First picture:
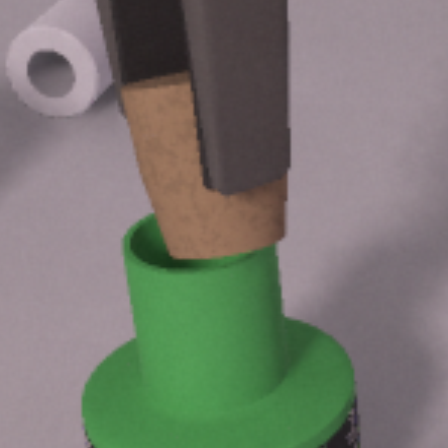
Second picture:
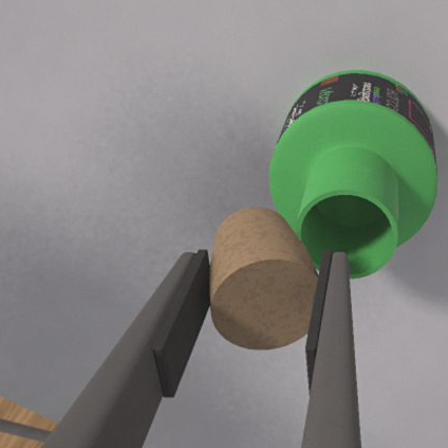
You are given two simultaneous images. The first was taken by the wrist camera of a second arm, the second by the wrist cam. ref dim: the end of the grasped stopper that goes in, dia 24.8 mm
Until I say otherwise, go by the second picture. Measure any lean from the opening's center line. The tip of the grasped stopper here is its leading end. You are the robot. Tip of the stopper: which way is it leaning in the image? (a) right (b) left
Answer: b

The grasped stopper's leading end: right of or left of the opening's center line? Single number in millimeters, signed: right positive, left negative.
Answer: -24

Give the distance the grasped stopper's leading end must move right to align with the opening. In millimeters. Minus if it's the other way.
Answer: 24
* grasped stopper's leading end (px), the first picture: x=227, y=243
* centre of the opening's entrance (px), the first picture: x=198, y=235
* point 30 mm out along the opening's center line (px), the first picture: x=178, y=83
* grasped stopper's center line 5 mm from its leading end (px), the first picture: x=223, y=214
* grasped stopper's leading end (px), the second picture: x=253, y=239
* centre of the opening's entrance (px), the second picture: x=346, y=236
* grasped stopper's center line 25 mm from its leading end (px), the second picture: x=267, y=297
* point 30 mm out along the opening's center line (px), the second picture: x=338, y=298
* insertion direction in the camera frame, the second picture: [0.00, -0.51, 0.86]
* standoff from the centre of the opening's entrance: 10 mm
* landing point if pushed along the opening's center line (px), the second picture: x=260, y=221
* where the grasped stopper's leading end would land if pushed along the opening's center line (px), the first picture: x=234, y=295

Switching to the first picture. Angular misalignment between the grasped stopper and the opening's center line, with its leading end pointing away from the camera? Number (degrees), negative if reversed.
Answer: -17

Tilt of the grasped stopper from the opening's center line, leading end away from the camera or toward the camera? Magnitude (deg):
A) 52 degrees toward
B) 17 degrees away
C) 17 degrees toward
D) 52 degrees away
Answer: C
